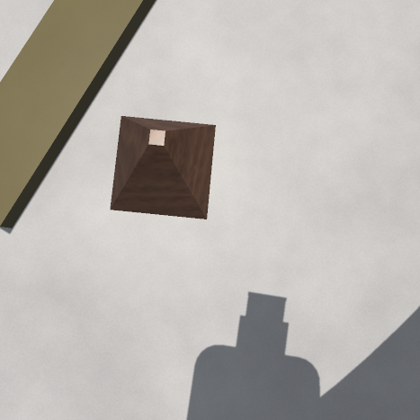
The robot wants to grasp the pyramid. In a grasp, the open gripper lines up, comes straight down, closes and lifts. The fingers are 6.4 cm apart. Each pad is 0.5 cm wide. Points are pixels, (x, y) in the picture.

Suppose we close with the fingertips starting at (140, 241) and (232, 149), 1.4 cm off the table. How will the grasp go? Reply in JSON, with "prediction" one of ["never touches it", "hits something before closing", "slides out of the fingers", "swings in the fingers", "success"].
{"prediction": "slides out of the fingers"}
